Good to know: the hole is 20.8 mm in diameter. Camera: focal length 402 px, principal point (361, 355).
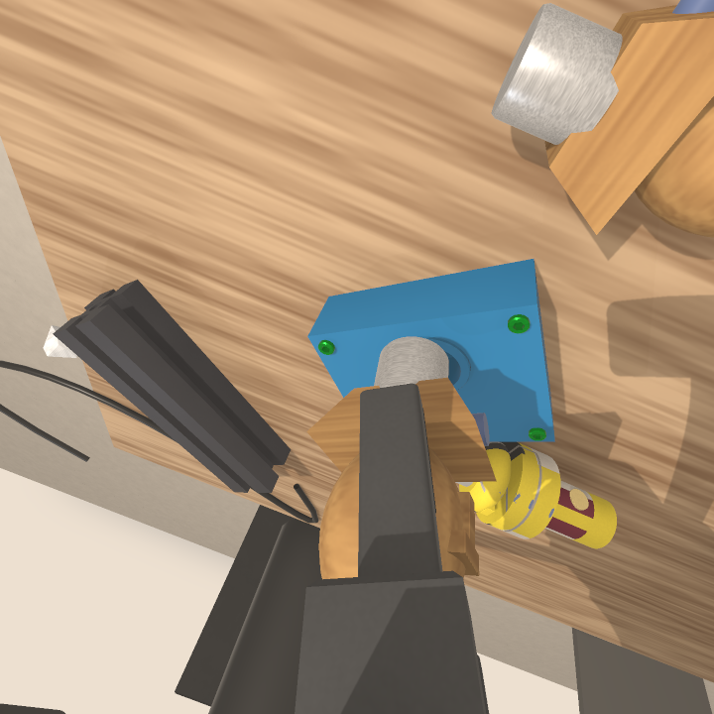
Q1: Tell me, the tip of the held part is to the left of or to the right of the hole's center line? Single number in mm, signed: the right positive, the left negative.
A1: -5
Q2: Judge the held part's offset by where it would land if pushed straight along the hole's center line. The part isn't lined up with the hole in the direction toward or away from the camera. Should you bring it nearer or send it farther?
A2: Farther
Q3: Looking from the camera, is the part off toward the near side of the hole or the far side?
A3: Near side
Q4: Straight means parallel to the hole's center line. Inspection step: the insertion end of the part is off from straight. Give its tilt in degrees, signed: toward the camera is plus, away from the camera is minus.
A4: 3°
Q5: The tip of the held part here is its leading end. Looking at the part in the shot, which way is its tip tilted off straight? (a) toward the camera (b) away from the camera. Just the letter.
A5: a
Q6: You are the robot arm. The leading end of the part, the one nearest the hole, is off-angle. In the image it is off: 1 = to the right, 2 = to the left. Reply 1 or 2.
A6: 2
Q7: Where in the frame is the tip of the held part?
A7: (414, 359)
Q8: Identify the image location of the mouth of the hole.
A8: (429, 369)
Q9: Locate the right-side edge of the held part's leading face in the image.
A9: (446, 364)
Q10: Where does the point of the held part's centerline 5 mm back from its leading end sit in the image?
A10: (412, 372)
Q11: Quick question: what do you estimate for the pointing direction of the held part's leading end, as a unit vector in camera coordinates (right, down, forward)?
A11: [0.17, -0.73, 0.66]
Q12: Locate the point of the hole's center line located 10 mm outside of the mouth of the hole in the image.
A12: (425, 391)
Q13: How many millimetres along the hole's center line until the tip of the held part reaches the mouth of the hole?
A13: 12 mm
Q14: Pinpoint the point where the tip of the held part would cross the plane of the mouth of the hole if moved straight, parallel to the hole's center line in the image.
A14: (420, 333)
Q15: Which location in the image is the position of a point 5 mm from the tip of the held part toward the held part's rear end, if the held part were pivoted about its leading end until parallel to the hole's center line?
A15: (411, 371)
